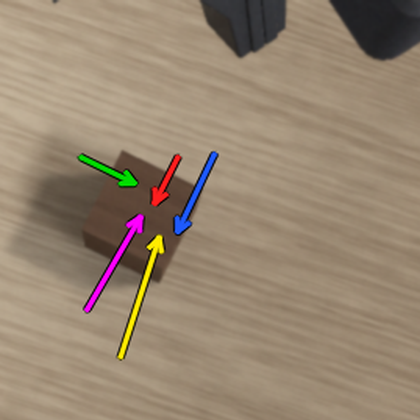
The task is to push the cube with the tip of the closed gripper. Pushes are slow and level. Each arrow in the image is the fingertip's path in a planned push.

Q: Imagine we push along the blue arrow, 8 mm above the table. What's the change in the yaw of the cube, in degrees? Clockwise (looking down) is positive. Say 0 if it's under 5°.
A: 20

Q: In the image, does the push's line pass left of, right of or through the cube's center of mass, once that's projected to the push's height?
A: Right of it

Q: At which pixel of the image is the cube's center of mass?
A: (141, 219)

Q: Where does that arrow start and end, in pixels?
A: From (214, 154) to (177, 231)
